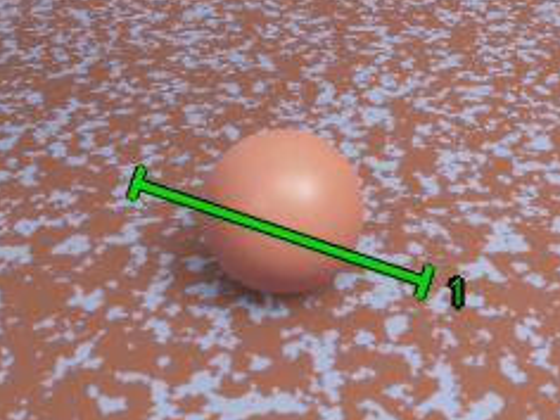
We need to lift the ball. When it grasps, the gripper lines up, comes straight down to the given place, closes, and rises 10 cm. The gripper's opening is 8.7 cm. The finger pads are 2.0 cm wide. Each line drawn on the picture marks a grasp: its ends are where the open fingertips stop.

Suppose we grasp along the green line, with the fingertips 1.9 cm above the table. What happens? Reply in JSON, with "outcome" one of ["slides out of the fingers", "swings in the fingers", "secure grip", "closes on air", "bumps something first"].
{"outcome": "secure grip"}
